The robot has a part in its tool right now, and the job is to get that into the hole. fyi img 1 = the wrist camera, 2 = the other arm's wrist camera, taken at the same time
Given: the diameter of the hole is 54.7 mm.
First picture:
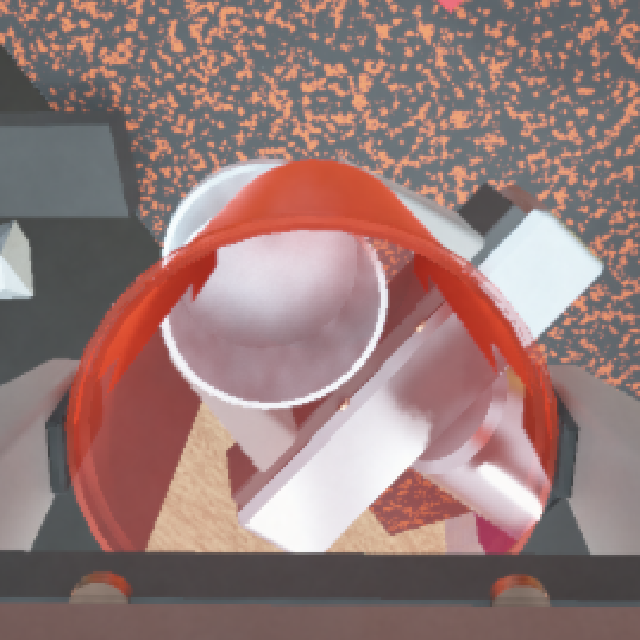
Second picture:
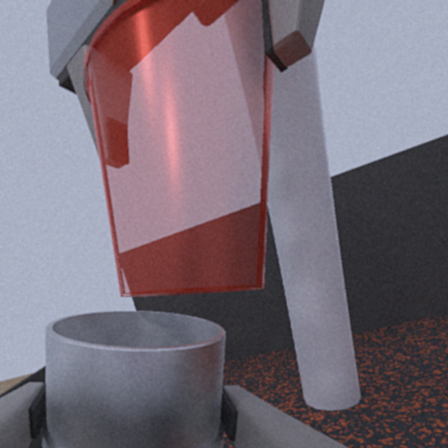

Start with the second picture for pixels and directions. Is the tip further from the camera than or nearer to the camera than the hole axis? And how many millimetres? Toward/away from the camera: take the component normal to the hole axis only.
Further, 7.3 mm
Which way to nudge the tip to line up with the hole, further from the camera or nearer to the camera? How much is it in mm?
Nearer, 7.3 mm
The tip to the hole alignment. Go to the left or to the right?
Left
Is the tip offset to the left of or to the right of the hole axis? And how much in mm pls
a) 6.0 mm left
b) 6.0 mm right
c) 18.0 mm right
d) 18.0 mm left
c
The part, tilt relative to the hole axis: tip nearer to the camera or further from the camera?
Nearer
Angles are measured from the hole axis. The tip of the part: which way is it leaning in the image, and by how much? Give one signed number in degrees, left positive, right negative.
-5°
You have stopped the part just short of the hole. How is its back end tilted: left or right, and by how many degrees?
Left, 5°
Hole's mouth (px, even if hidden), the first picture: [276, 308]
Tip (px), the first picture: [316, 258]
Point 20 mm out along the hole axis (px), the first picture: [284, 346]
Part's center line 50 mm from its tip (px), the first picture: [314, 359]
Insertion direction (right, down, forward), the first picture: [-0.16, -0.25, 0.96]
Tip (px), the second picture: [188, 293]
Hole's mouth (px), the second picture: [135, 324]
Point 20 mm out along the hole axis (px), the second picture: [137, 265]
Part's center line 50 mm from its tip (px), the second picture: [181, 151]
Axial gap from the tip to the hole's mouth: 10.6 mm
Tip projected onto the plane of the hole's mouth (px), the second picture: [187, 322]
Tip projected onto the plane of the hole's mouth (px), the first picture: [310, 243]
